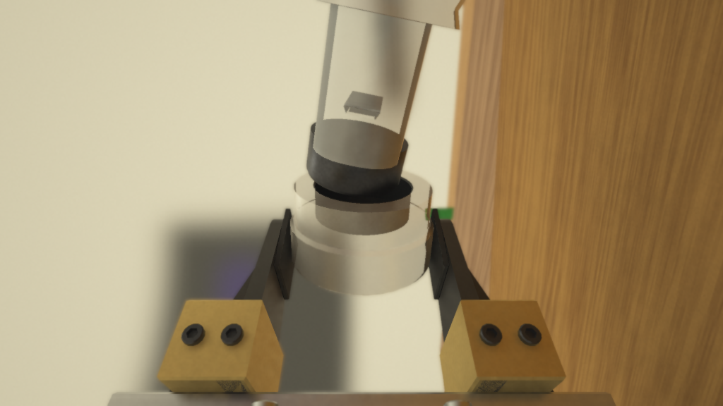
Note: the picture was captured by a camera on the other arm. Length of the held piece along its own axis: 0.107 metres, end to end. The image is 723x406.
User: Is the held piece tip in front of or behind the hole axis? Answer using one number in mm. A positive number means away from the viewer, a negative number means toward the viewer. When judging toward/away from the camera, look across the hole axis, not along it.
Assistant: 0.4
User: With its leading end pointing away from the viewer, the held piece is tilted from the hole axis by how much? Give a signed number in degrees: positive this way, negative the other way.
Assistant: 6
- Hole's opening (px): [363, 184]
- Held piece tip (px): [352, 175]
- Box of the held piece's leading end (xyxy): [308, 157, 395, 197]
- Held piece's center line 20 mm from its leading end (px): [365, 107]
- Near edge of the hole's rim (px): [363, 202]
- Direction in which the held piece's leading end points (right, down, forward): [-0.18, 0.86, 0.47]
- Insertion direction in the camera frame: [-0.03, 0.92, 0.39]
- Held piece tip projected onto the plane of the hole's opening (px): [352, 183]
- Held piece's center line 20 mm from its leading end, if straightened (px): [354, 104]
